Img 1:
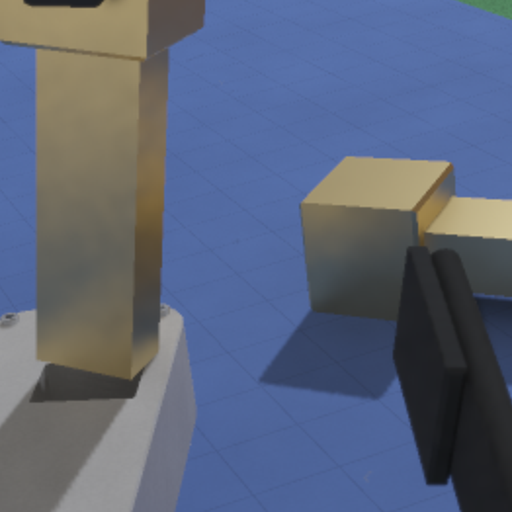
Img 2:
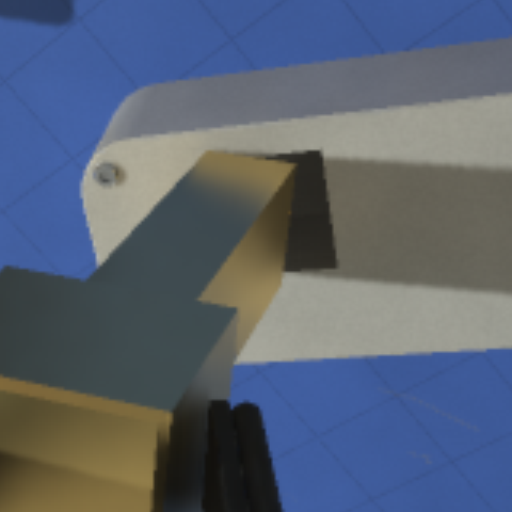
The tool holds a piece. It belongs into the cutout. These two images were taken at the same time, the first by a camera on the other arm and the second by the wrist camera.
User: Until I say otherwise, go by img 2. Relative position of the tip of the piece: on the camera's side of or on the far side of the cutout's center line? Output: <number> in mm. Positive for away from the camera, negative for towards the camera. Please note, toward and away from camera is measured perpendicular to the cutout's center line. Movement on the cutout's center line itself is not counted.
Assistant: 1
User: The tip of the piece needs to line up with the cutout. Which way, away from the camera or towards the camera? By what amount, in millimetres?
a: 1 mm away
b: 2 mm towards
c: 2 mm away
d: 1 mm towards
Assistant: d
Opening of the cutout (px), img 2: (282, 214)
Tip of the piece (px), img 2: (244, 218)
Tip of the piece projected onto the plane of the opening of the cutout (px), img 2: (247, 211)
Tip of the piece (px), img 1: (97, 355)
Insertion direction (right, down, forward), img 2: [0.25, -0.58, 0.78]
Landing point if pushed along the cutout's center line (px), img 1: (99, 365)
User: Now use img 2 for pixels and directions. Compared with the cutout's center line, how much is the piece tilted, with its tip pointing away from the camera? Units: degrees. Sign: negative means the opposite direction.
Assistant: 7
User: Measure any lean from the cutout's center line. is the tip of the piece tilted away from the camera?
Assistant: yes
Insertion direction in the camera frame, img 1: [0.15, 0.90, 0.41]
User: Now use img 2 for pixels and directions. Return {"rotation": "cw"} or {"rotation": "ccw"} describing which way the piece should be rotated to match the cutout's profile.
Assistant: {"rotation": "ccw"}
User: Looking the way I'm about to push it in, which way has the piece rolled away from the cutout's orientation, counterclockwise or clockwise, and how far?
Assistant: Clockwise, 13°.
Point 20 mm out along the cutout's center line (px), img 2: (266, 276)
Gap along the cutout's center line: 2 mm
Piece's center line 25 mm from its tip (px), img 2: (203, 273)
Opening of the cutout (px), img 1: (88, 380)
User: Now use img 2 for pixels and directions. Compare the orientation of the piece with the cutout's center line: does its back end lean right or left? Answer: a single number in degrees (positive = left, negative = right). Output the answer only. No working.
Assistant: 8
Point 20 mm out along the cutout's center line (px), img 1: (72, 291)
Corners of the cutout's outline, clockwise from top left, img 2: (226, 159), (321, 149), (338, 268), (246, 275)
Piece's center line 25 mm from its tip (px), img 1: (99, 240)
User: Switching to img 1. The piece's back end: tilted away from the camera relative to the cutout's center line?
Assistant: Yes
